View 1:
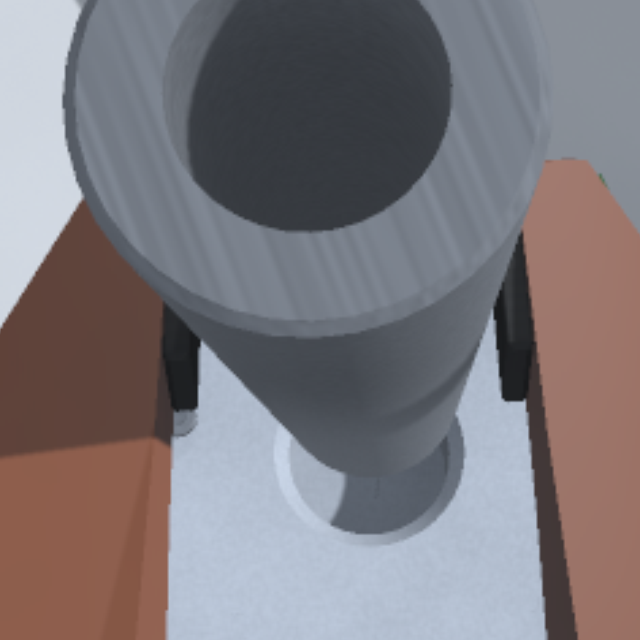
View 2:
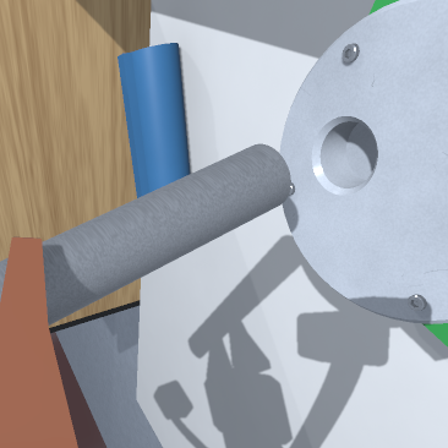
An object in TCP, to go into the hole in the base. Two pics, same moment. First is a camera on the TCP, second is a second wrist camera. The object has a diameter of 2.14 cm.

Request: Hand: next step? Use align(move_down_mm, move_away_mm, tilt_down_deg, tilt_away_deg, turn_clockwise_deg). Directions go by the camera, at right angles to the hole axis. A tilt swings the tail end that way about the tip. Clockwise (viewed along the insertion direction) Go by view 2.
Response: align(-0.1, 0.0, -10, 3, 0)
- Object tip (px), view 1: [370, 388]
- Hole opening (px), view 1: [369, 451]
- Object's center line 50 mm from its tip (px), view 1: [359, 337]
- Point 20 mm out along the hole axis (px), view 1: [369, 414]
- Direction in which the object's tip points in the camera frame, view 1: [0.02, 0.16, 0.99]
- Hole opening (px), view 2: [342, 157]
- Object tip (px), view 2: [263, 176]
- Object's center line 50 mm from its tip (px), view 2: [136, 239]
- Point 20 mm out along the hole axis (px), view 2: [295, 168]
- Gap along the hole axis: 32.5 mm
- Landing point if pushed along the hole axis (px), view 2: [342, 157]
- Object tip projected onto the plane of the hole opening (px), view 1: [369, 452]
